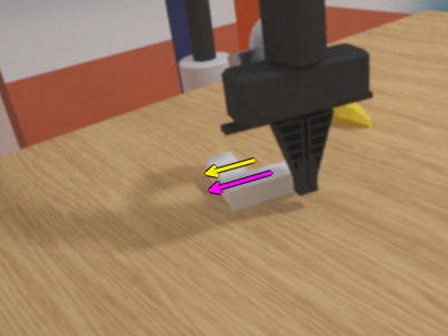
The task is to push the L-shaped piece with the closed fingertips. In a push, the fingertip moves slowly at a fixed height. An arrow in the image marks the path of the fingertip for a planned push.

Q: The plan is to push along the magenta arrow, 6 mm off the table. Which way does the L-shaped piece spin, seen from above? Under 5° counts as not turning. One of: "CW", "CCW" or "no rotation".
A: CCW
